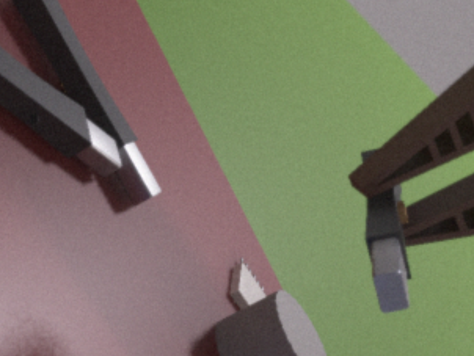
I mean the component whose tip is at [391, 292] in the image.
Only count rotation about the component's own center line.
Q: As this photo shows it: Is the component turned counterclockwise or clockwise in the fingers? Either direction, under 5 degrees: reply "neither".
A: clockwise
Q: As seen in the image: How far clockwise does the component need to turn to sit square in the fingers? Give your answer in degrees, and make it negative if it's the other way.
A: -7
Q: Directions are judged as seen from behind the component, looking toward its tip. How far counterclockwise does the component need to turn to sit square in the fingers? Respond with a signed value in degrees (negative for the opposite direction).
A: -7
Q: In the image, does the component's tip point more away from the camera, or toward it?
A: toward
